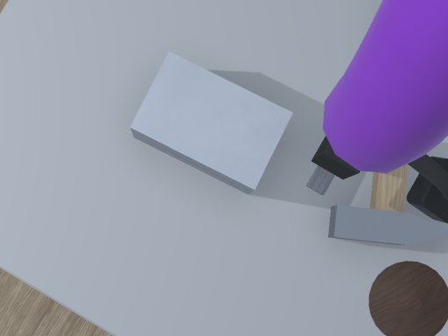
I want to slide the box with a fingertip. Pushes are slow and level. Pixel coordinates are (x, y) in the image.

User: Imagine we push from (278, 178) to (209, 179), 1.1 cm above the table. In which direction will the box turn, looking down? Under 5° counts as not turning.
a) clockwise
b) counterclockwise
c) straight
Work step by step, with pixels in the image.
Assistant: In the image, it goes mostly left.
The center of mass is at (209, 125). Projected to the push's height, it's at (208, 129).
The push's line passes below the center of mass.
Pushing left, below the center of mass, turns it clockwise.
Answer: a
